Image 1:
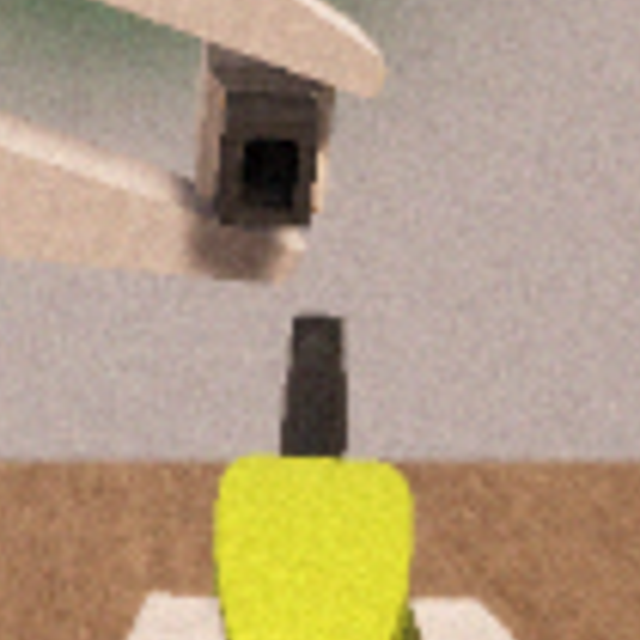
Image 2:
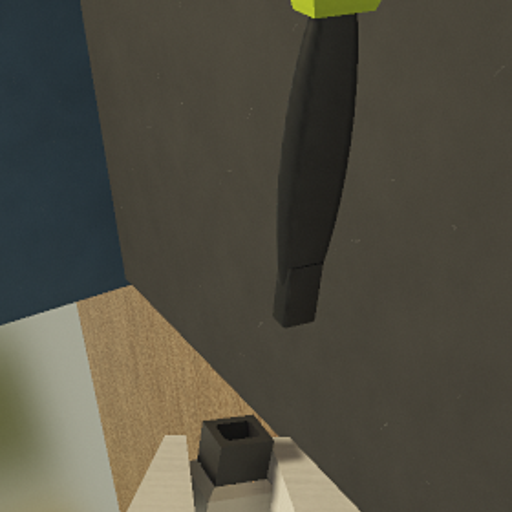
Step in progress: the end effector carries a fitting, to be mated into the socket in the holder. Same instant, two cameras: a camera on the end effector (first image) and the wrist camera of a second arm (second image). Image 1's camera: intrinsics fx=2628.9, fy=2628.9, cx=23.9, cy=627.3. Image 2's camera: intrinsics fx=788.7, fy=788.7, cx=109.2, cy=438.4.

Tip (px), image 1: [316, 348]
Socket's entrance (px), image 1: [269, 174]
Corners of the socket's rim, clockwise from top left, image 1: [244, 136], [301, 139], [294, 211], [238, 208]
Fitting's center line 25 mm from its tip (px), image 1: [312, 453]
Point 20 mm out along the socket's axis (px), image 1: [281, 266]
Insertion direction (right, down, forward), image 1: [0.04, -0.46, 0.89]
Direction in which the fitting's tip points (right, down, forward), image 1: [0.11, -0.35, 0.93]
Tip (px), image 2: [293, 318]
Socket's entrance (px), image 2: [237, 430]
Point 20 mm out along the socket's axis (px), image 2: [259, 301]
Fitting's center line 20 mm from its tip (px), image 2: [311, 177]
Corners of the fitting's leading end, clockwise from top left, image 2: [270, 315], [303, 308], [316, 321], [283, 329]
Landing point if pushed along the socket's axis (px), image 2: [274, 411]
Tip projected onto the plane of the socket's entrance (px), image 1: [305, 274]
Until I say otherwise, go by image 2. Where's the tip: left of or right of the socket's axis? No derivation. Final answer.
Right
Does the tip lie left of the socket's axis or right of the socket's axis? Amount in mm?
Right, 4.7 mm
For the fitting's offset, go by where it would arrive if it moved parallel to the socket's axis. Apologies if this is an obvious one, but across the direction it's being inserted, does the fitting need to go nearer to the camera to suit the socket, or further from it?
nearer
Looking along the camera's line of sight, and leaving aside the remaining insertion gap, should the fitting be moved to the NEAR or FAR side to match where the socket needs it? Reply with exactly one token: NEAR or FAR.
NEAR
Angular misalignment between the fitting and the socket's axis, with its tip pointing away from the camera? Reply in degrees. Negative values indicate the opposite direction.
+7
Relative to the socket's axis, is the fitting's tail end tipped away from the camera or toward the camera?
Toward
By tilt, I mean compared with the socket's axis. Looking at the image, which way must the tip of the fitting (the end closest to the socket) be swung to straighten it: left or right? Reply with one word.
left
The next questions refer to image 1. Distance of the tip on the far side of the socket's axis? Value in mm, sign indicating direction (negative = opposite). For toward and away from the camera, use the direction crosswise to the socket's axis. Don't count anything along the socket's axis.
+8.1
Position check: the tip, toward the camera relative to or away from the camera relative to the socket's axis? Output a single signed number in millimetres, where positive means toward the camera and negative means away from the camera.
-8.1
